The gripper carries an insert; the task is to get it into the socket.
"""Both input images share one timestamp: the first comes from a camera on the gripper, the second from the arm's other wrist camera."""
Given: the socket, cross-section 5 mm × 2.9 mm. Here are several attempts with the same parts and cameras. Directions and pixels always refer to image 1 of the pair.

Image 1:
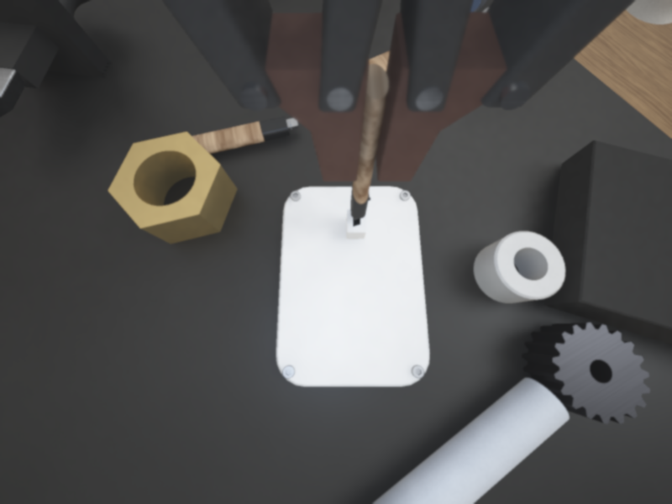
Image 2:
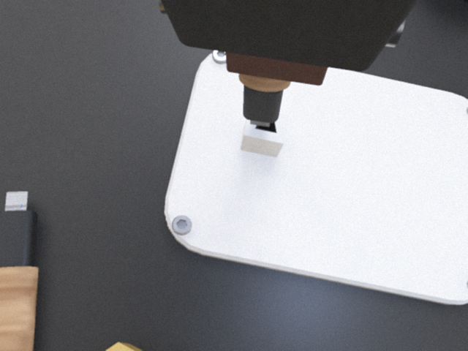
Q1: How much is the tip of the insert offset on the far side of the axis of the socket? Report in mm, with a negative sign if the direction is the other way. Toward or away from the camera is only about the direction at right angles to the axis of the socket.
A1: 2

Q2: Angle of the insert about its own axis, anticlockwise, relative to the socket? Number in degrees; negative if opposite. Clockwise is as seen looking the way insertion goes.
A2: 1

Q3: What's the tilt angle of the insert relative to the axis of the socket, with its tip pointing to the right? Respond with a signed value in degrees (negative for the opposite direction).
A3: 1
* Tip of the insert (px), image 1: [357, 215]
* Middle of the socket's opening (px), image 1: [356, 220]
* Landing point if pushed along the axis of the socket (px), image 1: [356, 216]

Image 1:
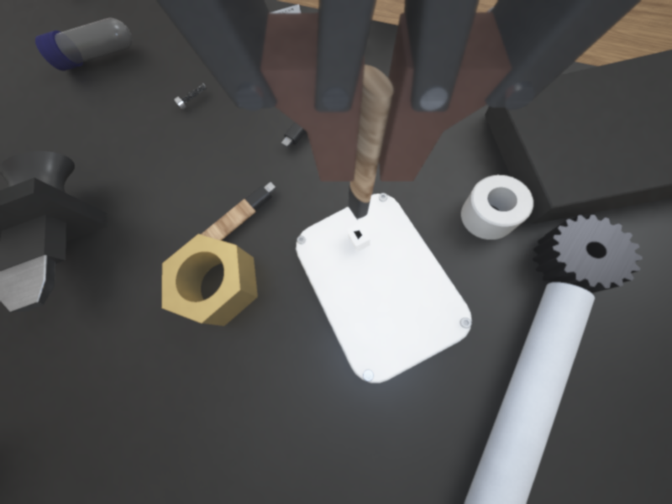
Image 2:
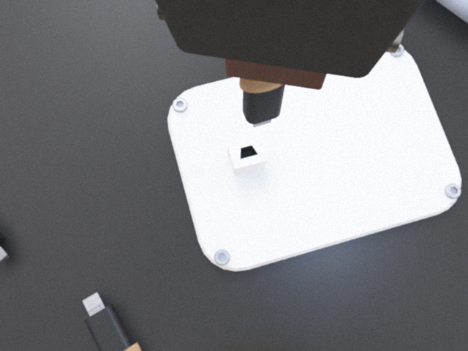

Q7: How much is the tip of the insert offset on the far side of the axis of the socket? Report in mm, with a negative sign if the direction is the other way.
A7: -2

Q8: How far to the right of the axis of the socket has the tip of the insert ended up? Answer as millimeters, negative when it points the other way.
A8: 1

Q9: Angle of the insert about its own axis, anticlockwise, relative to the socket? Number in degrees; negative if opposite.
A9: 2

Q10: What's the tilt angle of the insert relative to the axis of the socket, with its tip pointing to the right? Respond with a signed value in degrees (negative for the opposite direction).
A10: -8
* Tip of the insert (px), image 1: [357, 215]
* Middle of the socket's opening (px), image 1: [358, 234]
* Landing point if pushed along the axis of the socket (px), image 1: [360, 236]

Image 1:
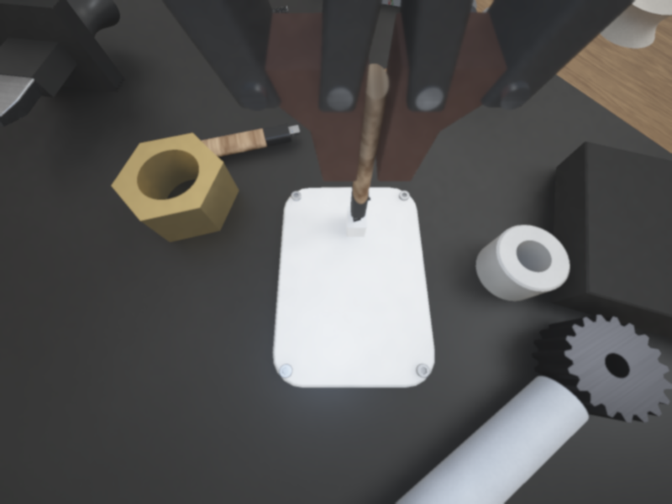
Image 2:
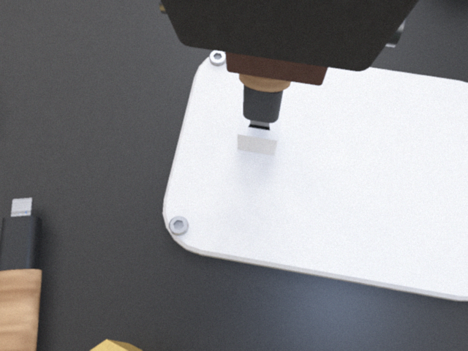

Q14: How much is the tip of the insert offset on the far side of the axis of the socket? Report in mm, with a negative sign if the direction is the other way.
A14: 0

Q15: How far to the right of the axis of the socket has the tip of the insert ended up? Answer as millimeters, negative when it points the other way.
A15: 0

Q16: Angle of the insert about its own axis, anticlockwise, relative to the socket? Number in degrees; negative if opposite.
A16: 0

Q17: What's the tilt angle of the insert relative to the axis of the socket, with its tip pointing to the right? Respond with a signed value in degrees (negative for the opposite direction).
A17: 0
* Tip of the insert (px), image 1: [357, 215]
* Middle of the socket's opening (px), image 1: [356, 216]
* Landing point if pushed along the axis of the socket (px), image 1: [356, 216]
